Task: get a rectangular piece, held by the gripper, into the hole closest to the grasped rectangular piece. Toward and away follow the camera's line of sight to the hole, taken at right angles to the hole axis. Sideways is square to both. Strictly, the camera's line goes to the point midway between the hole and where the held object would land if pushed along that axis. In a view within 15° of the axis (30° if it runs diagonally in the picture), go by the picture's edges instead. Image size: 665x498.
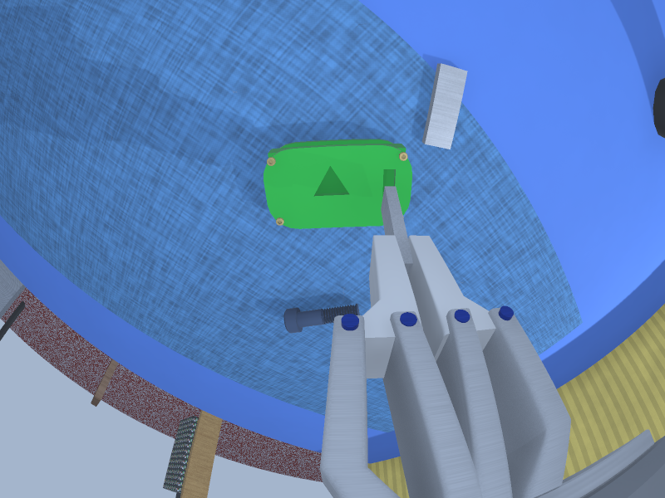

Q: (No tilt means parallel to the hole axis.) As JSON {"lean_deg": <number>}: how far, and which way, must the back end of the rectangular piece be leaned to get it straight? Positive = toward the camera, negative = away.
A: {"lean_deg": 15}
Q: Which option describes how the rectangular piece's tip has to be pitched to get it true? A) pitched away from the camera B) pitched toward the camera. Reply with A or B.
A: A
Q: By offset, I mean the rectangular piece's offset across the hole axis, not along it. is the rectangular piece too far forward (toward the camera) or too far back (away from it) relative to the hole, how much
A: too far back, 2.7 mm
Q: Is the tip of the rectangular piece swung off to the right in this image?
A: Yes.
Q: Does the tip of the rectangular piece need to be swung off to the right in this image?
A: No.
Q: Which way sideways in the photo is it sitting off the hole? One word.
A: left
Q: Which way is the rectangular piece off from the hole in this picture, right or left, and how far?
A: Left, 3.4 mm
